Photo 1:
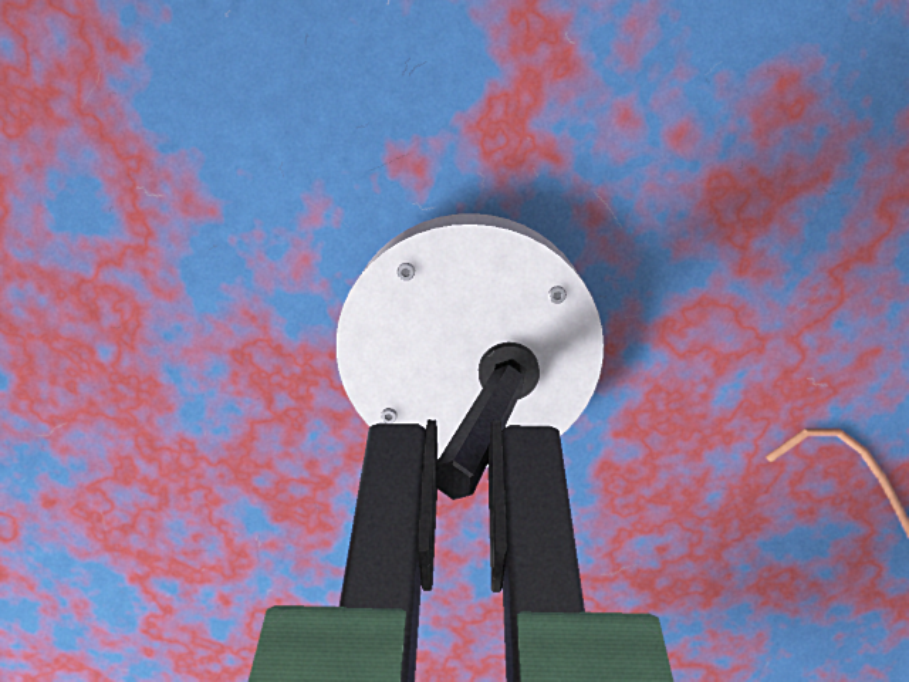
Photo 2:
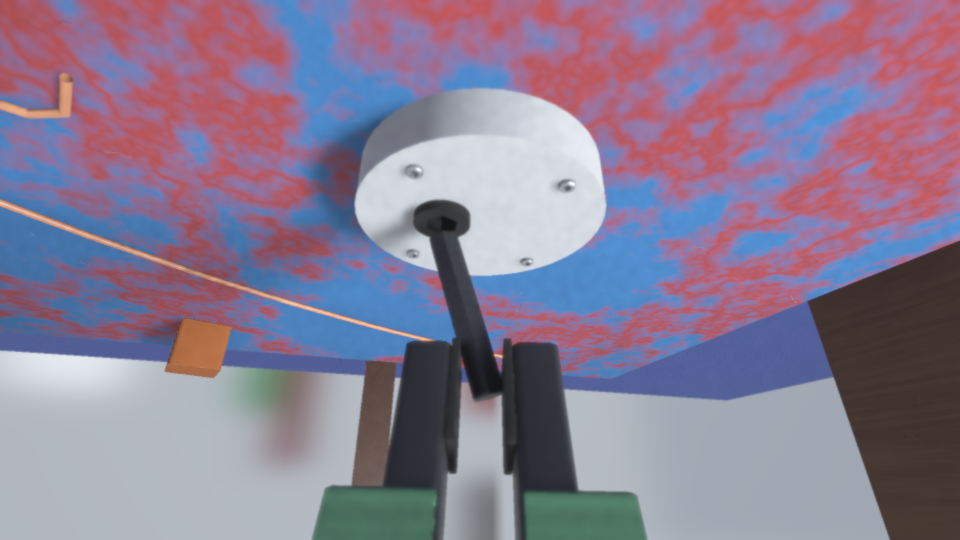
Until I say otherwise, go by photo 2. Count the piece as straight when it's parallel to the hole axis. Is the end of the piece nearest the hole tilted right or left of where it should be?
left
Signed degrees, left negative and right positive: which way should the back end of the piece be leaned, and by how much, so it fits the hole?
-17°
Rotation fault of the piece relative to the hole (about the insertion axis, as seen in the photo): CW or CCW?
CCW
